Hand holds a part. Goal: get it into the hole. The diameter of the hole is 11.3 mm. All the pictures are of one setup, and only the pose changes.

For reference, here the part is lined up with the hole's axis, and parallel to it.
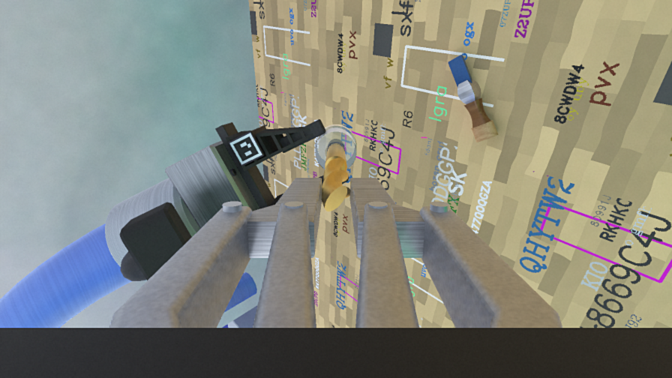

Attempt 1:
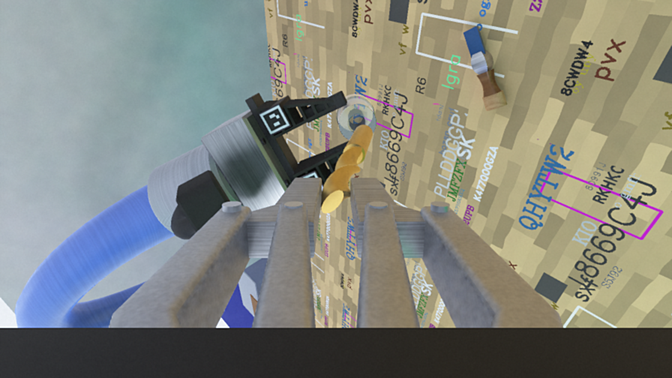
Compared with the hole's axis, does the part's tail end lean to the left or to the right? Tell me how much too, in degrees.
10° left

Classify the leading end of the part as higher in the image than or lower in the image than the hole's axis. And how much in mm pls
0.0 mm

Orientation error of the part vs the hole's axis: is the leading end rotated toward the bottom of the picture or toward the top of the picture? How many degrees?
0°

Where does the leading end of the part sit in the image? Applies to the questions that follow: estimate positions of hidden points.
(363, 133)

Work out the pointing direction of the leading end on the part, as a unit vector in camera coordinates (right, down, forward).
[0.18, -0.38, 0.91]

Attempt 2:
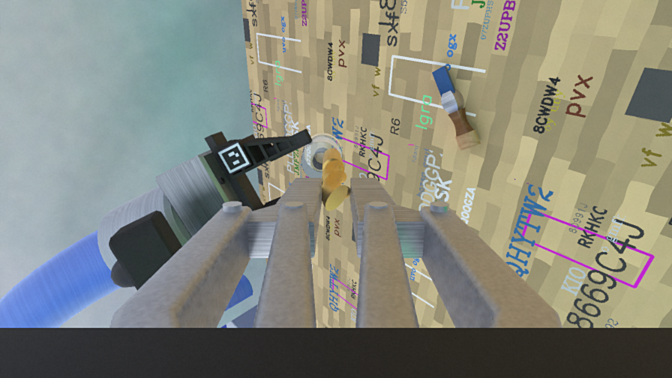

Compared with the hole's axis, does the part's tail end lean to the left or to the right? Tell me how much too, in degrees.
2° right

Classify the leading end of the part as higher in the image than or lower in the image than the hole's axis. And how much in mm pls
4.3 mm higher

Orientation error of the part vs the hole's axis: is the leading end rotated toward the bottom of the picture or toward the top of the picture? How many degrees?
2° down

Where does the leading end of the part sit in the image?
(332, 156)

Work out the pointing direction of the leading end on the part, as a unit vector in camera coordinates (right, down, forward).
[-0.03, -0.23, 0.97]

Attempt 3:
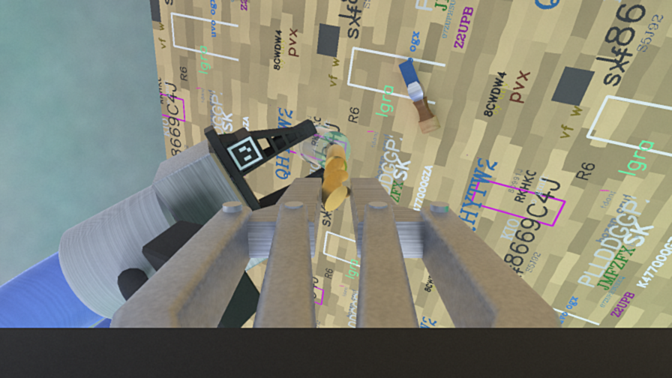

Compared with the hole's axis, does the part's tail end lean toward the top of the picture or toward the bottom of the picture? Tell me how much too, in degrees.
8° down

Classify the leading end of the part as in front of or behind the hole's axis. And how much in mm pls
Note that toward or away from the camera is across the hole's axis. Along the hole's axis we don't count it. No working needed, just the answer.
3.5 mm in front

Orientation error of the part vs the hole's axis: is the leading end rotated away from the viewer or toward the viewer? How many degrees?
23° away

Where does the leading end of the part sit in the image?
(335, 153)

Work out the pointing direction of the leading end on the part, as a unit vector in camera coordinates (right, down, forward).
[0.00, -0.25, 0.97]

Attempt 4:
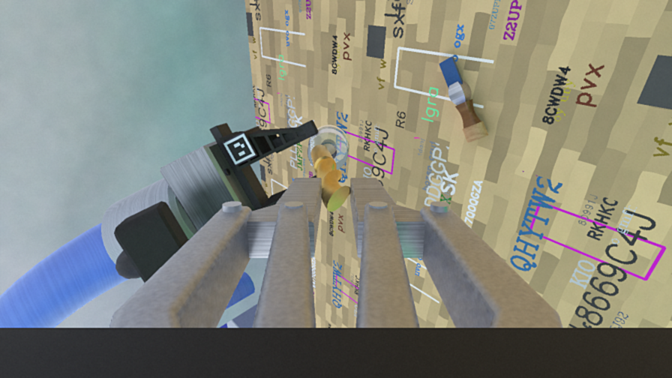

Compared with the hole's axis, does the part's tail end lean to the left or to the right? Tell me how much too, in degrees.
6° right

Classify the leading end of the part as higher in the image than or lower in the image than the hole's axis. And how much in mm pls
0.6 mm higher

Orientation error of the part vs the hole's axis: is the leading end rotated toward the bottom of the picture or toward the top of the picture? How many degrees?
0°

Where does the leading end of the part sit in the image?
(319, 153)

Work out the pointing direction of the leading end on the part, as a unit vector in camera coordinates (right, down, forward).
[-0.11, -0.25, 0.96]

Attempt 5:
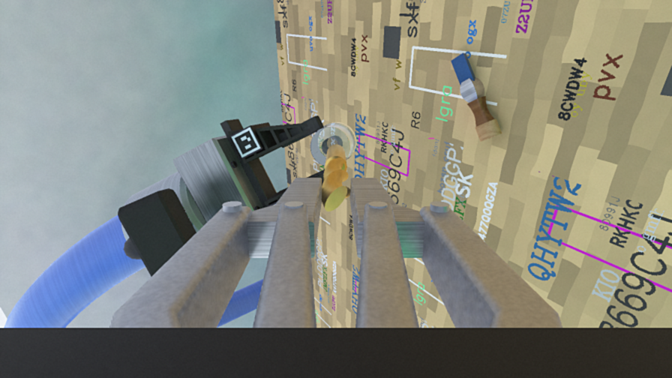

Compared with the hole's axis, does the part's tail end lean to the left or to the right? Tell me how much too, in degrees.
7° right

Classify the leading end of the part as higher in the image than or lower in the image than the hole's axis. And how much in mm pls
2.8 mm lower

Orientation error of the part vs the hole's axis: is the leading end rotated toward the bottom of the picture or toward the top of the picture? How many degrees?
2° up

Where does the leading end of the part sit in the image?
(335, 153)

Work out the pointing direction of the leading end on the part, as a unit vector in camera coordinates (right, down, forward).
[0.00, -0.25, 0.97]

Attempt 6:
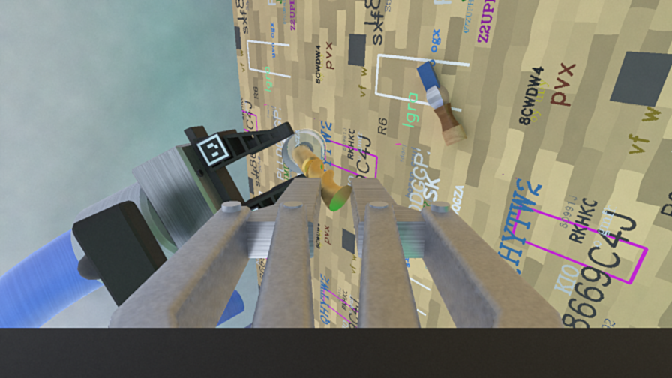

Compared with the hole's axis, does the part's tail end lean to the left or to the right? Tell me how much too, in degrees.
13° right

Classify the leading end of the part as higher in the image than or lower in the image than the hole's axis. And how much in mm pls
0.1 mm lower

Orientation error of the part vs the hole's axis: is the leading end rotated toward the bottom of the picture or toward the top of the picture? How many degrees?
3° up

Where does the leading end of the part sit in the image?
(301, 154)

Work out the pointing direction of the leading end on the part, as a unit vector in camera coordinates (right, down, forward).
[-0.22, -0.24, 0.94]

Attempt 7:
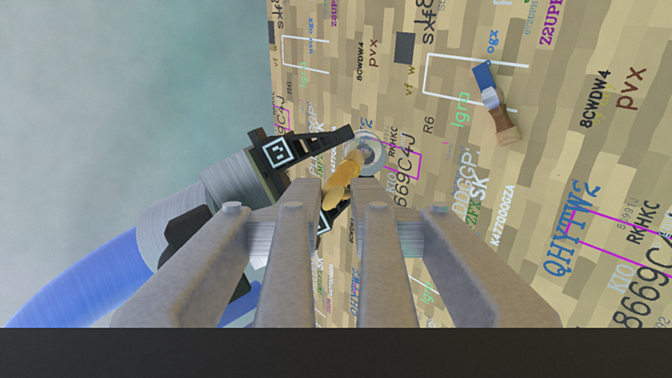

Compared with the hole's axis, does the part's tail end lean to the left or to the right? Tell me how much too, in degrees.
8° left

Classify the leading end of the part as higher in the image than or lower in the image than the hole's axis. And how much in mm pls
0.1 mm lower

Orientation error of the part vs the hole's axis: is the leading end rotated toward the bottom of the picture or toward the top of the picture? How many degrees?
0°

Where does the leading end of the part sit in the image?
(356, 157)

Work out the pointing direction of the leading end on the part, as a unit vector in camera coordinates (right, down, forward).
[0.13, -0.22, 0.97]
